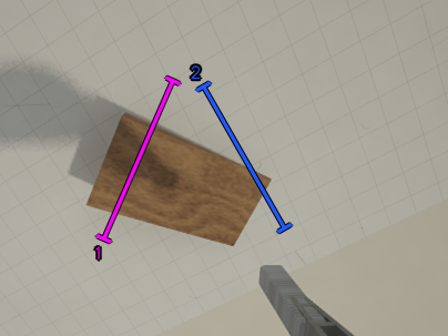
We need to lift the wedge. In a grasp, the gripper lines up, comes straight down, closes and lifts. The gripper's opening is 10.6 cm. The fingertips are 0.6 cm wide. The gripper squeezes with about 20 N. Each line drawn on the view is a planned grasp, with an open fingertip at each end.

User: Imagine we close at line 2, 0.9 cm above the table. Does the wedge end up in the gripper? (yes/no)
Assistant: no
